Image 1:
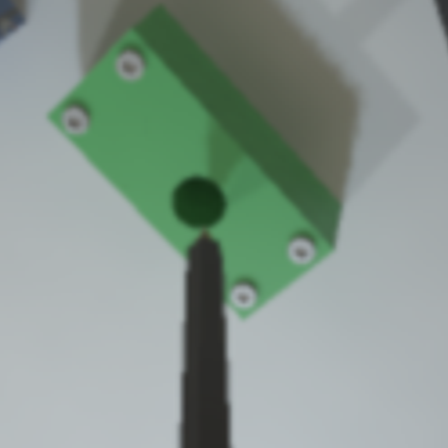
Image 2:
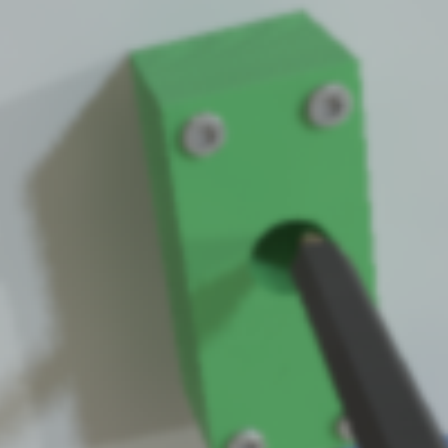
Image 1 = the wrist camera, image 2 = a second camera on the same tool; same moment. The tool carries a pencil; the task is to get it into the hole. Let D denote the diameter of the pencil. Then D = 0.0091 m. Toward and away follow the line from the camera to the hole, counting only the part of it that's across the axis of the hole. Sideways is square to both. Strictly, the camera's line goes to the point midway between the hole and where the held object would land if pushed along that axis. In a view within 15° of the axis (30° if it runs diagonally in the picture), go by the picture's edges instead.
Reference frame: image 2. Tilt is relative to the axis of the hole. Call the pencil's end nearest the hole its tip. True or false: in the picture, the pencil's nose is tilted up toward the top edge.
False
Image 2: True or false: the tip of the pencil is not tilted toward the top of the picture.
True
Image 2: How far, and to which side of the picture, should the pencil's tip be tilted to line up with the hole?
9° to the left
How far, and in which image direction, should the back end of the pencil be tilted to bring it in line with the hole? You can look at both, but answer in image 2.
9° to the right
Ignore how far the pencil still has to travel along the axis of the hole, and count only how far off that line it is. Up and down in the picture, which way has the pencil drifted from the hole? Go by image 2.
Up
